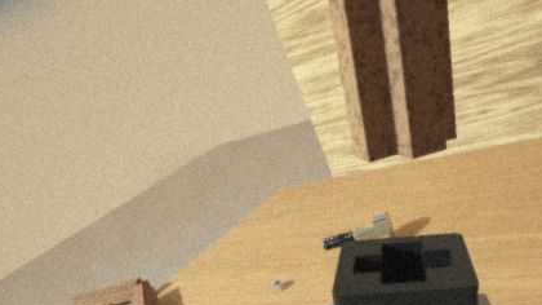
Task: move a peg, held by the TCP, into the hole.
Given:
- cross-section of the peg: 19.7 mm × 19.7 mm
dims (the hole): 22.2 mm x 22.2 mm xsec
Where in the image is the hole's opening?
(402, 261)
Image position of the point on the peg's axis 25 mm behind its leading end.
(388, 3)
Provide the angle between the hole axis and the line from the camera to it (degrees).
66°
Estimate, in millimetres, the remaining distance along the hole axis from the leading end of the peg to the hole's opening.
24.2 mm
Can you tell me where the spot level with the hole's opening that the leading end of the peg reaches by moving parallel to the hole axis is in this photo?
(411, 257)
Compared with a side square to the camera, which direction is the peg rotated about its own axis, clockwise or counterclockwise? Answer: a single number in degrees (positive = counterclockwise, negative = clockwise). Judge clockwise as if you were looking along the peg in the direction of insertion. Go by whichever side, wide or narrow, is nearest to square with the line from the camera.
26
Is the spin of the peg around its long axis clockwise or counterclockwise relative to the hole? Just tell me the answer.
counterclockwise
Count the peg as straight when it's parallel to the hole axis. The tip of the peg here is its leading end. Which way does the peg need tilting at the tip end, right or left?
Left
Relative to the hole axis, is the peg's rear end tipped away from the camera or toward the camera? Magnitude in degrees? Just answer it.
0°
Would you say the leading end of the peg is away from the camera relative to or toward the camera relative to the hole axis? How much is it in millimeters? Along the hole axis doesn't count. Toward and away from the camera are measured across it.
away, 1.5 mm
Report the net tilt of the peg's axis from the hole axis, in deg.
4°
